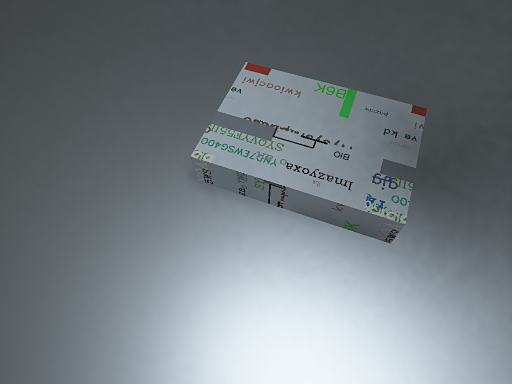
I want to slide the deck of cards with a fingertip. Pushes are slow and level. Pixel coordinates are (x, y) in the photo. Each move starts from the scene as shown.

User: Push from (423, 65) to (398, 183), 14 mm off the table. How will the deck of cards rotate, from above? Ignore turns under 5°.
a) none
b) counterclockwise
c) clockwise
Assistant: c

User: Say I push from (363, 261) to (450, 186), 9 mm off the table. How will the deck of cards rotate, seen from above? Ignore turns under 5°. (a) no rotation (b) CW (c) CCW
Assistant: c

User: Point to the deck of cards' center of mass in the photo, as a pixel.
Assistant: (311, 144)
